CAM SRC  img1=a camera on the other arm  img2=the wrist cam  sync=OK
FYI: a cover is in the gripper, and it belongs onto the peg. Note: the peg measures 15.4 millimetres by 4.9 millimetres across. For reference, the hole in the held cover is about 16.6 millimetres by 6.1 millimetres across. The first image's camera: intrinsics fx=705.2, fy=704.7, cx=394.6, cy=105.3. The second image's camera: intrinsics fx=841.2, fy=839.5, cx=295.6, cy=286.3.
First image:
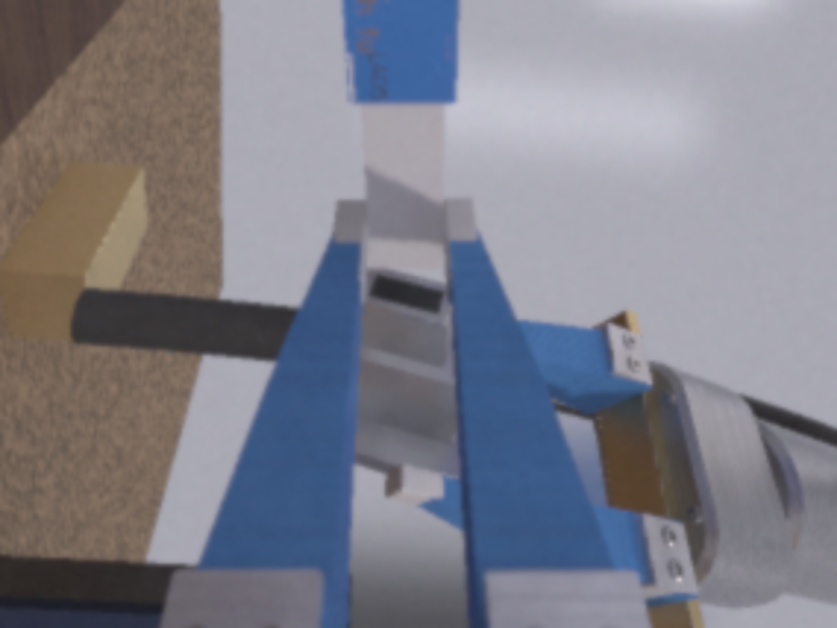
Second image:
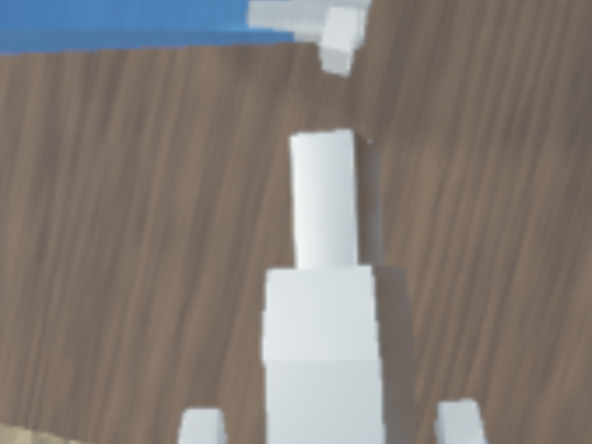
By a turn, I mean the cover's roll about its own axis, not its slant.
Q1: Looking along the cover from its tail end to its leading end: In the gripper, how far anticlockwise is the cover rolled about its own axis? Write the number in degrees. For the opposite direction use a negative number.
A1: 15

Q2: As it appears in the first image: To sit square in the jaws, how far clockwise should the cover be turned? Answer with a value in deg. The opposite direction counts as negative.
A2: -15
